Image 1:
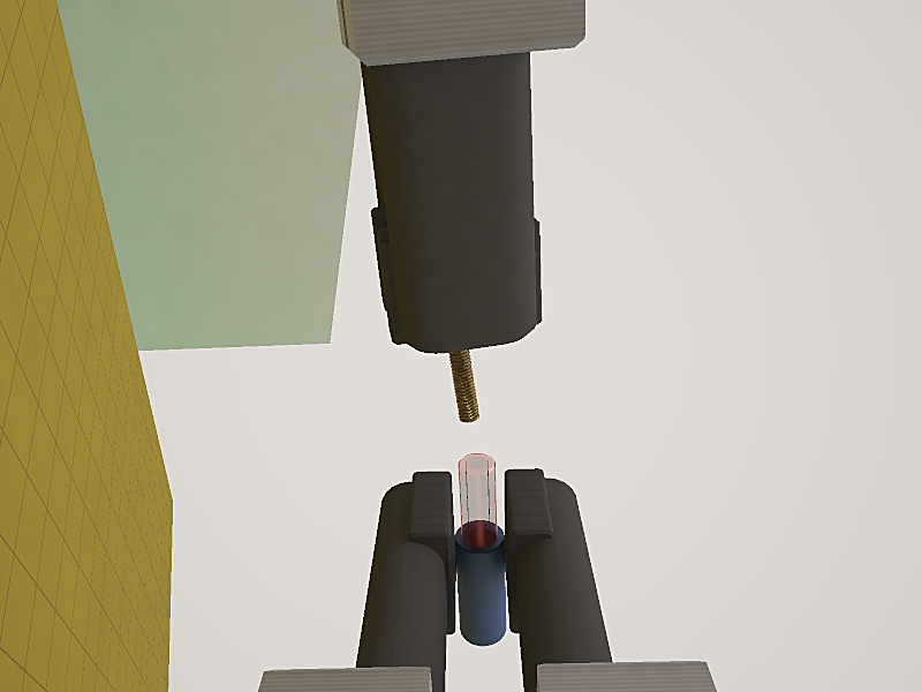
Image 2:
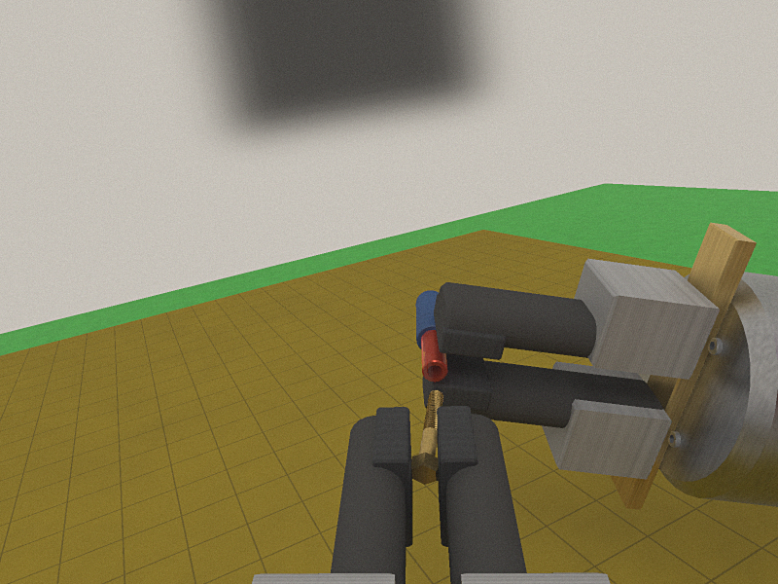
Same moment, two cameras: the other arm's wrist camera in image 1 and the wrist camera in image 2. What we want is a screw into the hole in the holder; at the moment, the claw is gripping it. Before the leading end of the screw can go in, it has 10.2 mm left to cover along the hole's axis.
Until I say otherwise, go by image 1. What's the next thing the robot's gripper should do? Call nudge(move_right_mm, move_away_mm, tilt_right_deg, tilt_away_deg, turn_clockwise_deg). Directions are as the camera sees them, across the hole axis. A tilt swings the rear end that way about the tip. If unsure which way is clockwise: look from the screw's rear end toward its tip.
nudge(1.0, 0.2, 6, -7, 0)
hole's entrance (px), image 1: (476, 462)
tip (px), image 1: (469, 418)
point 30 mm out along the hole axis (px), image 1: (471, 321)
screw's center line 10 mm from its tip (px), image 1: (461, 369)
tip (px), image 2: (436, 395)
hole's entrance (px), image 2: (434, 371)
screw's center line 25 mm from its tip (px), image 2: (425, 464)
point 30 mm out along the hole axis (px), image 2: (439, 440)
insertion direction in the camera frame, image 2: [0.04, -0.42, 0.91]
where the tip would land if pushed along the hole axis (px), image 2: (434, 374)
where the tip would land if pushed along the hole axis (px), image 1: (471, 463)
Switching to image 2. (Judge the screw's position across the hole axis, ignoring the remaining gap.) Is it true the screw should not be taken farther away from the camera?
Yes
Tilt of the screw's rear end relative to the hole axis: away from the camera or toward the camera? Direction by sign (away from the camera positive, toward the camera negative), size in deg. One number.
4.4
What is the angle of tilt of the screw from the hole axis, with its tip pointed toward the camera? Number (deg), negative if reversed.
4.4
